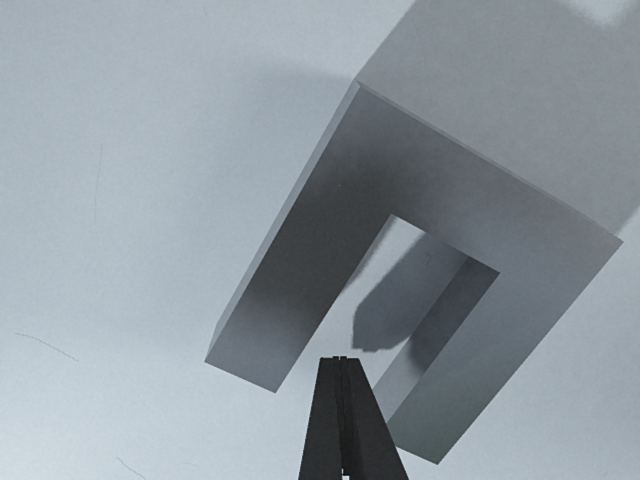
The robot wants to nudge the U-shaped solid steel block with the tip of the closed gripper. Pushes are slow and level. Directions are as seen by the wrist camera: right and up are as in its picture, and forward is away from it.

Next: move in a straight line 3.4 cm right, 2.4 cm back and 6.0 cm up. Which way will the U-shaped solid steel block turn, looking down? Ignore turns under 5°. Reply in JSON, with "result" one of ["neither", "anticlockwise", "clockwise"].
{"result": "neither"}
